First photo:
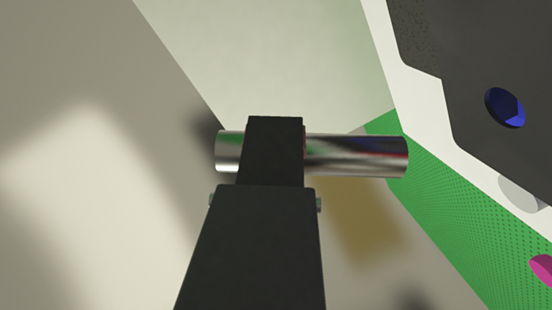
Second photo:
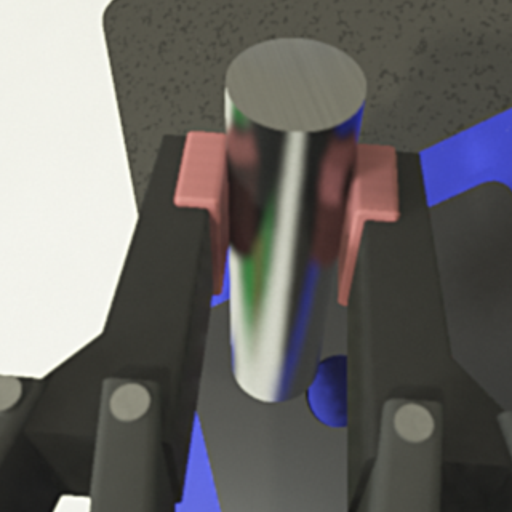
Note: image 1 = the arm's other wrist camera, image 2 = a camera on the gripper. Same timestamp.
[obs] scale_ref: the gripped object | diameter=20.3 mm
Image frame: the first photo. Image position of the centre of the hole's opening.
(503, 108)

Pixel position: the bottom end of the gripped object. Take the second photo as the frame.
(275, 361)

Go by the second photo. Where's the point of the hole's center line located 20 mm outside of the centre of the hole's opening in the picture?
(314, 381)

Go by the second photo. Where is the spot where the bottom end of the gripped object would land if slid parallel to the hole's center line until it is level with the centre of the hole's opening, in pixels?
(341, 386)

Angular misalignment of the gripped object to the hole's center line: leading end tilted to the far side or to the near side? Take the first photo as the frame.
Far side

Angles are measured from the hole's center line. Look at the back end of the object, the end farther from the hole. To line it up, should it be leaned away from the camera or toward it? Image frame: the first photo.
Away

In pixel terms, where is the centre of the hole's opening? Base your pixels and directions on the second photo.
(338, 390)

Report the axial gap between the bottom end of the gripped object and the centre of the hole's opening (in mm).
48.1

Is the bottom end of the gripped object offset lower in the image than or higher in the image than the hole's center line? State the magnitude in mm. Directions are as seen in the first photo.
1.2 mm higher

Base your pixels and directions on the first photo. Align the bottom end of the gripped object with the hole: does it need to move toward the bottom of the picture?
Yes

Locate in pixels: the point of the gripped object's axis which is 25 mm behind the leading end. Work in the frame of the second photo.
(279, 303)

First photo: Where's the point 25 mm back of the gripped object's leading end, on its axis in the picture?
(344, 155)

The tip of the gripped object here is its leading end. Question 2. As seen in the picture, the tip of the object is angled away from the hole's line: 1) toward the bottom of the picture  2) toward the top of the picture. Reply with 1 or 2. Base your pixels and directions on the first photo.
1

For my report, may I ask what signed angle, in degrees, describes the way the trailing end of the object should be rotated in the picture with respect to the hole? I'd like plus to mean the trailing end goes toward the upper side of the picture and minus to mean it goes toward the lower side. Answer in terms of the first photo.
-28°

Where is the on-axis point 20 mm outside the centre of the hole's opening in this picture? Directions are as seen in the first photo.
(458, 130)

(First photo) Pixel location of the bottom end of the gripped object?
(398, 157)

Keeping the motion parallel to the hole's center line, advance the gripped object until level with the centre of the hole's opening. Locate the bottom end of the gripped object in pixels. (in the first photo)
(501, 105)

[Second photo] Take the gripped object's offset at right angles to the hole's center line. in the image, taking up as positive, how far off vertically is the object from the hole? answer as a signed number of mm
+1.2 mm

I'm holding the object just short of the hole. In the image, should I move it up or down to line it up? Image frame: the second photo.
down

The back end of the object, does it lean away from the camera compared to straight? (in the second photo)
No

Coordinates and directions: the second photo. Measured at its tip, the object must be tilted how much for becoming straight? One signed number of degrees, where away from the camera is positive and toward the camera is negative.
-17°
